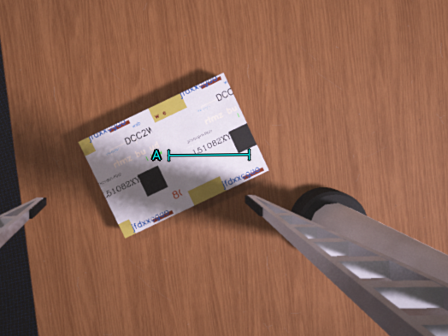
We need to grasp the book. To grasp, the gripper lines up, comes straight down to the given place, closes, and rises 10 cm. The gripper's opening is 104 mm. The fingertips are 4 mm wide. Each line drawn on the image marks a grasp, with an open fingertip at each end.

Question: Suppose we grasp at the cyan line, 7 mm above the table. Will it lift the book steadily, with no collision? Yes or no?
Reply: No
